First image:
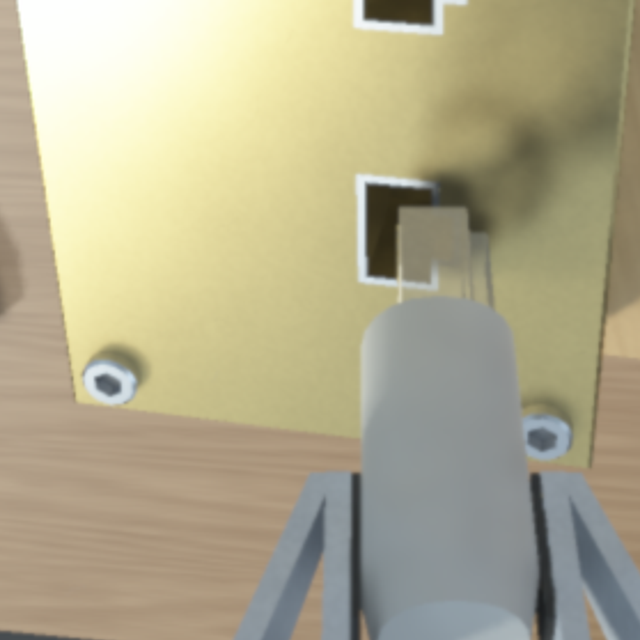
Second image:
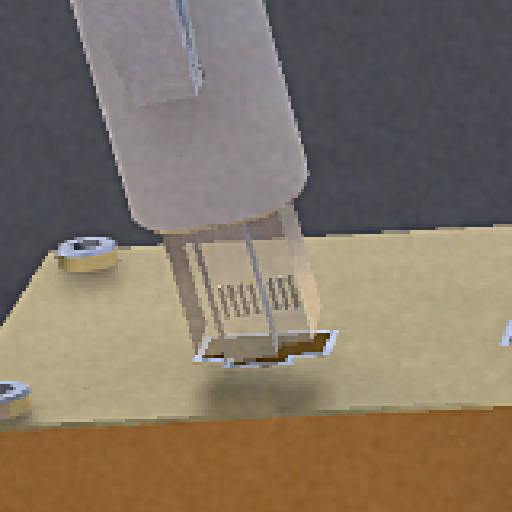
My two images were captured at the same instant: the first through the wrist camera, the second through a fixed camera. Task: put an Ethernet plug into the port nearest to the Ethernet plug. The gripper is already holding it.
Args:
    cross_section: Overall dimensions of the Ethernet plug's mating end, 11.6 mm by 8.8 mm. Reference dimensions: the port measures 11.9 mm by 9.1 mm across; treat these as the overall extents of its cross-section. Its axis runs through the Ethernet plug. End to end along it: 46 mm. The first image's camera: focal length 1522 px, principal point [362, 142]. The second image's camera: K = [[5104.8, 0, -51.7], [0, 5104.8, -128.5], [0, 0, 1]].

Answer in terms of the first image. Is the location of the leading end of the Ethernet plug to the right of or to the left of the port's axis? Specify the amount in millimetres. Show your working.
Tip at [431, 249], port at [398, 233]
Gap along the axis ≈ 2.4 mm
Pushed straight in, it lands at [434, 236]
Its miss has a component of 36.0 px to the right
Scale that way ≈ 9.85 px/mm
Offset = 36.0 / 9.85 = 3.7 mm
Answer: 3.7 mm right
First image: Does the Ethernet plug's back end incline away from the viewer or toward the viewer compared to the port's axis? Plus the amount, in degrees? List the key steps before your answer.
If it were straight, the Ethernet plug would be seen about 37° from end-on
It's seen about 42° from end-on
Its back end leans 42 - 37 = 5° away from the viewer, so its tip points toward the viewer
Answer: 5° away
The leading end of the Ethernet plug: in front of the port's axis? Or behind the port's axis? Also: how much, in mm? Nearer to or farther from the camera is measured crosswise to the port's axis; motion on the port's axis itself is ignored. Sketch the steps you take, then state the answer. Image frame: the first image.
The first image: tip at [431, 249], port at [398, 233]
The second image: tip at [259, 334], port at [266, 346]
Let g be the gap along the axis, d the offset away from the first image's camera, and s the offset to the right in the first image
s ≈ 3.7 mm
In the first image it looks 0.6 mm out along the axis: 0.59 g + 0.81 d - 0.02 s = 0.6
In the second image it looks 1.2 mm out along the axis: 0.96 g + 0.11 d - 0.27 s = 1.2
Solving: g = 2.4 mm, d = -0.9 mm
Answer: 0.9 mm in front
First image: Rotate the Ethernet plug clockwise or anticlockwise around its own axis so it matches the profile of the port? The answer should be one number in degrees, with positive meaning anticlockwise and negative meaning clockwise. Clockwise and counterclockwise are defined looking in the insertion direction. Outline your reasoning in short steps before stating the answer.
Across its tip, its midline runs from [387, 249] to [475, 249]
Matched to the port, that would run from [387, 250] to [475, 249]
So it's rolled about 1° clockwise
Answer: 1
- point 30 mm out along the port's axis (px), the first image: [336, 432]
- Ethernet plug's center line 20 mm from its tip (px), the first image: [439, 400]
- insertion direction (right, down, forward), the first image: [0.20, -0.52, 0.83]
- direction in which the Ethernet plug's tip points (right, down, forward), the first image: [0.00, -0.62, 0.79]
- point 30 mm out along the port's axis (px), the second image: [234, 47]
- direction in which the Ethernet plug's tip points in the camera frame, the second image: [0.26, 0.90, 0.35]
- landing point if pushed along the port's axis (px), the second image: [262, 357]
